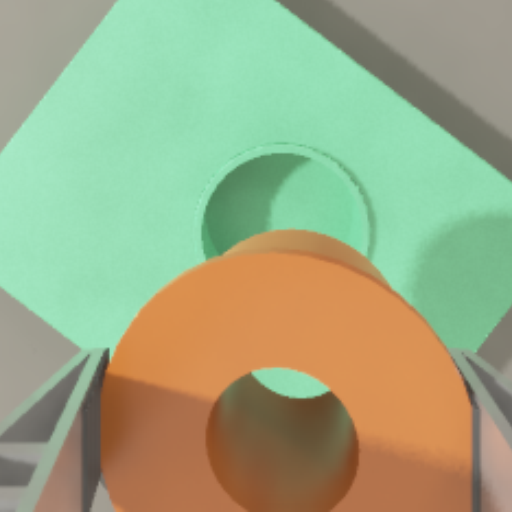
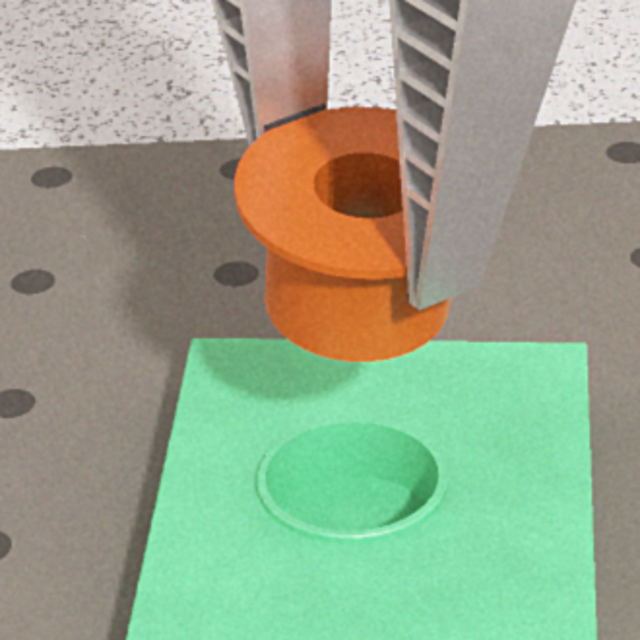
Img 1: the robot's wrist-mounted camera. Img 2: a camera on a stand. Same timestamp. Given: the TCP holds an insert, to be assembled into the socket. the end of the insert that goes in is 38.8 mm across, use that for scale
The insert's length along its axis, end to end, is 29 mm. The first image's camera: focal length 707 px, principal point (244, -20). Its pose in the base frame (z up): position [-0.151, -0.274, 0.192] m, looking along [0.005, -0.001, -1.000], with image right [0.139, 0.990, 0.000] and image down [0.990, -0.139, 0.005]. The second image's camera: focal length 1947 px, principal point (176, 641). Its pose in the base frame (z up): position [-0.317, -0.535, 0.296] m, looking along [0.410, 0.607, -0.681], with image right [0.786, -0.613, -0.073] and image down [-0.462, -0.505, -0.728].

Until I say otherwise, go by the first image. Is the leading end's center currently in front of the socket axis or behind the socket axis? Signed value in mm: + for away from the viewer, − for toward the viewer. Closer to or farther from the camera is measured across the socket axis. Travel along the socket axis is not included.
+2.1

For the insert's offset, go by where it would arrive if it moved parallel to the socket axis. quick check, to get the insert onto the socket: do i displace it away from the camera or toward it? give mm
toward the camera, 2.1 mm

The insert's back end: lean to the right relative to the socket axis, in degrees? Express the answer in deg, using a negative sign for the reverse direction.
-8.1

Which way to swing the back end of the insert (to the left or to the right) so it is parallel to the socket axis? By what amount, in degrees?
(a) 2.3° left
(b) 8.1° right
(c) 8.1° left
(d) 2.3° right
b
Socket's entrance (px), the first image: (281, 233)
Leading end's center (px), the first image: (296, 338)
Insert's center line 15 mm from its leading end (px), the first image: (289, 385)
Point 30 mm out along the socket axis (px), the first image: (289, 287)
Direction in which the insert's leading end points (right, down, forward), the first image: [0.14, 0.00, 0.99]
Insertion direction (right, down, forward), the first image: [0.00, -0.01, 1.00]
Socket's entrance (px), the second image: (351, 474)
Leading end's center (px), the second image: (357, 299)
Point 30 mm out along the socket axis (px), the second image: (350, 365)
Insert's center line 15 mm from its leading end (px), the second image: (361, 242)
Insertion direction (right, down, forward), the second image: [0.07, 0.73, 0.68]
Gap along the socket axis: 45.7 mm
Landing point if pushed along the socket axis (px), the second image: (359, 471)
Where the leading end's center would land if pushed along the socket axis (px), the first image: (282, 241)
